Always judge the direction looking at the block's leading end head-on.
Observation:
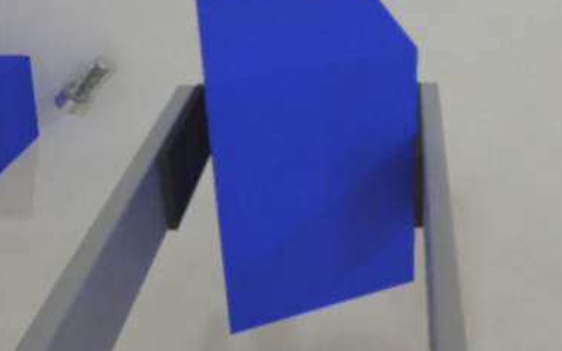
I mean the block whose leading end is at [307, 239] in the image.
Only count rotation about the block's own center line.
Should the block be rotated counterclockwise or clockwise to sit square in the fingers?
counterclockwise
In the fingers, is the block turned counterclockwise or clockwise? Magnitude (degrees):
clockwise, 19 degrees
